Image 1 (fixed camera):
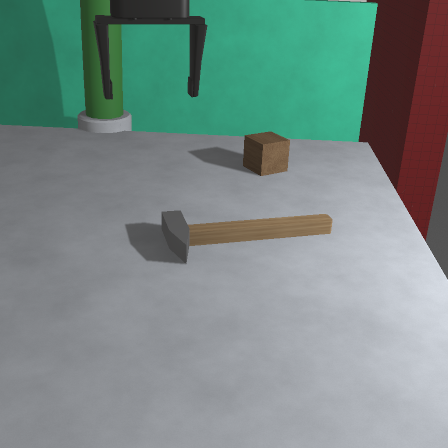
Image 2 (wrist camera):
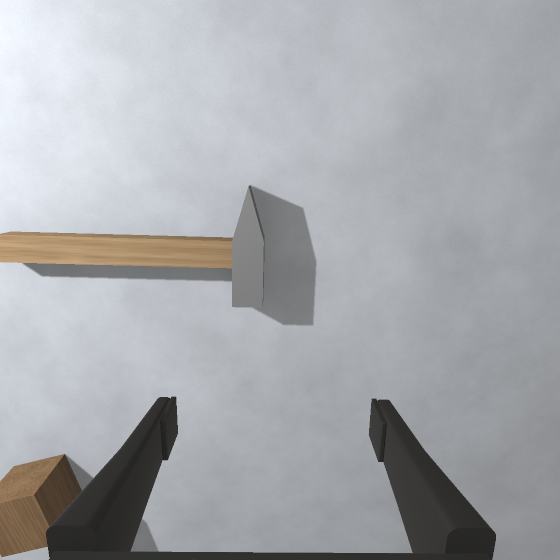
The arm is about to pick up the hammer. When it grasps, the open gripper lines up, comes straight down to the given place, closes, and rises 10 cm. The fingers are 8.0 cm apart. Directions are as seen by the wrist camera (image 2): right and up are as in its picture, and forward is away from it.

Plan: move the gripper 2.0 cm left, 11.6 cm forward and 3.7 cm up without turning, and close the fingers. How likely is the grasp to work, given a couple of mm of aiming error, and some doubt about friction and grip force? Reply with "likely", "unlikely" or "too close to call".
unlikely

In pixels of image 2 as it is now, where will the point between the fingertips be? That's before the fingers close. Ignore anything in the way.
(247, 307)

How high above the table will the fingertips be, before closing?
2.8 cm

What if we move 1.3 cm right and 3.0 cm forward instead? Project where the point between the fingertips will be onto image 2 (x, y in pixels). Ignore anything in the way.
(300, 395)

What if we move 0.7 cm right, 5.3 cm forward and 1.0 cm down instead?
(288, 402)

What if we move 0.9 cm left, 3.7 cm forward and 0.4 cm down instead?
(257, 399)

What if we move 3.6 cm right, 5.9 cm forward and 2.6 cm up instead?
(340, 334)

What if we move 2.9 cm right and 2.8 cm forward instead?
(335, 396)

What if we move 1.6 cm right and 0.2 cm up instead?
(312, 411)

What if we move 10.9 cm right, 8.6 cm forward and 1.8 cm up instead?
(450, 341)

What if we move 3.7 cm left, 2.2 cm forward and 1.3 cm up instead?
(195, 371)
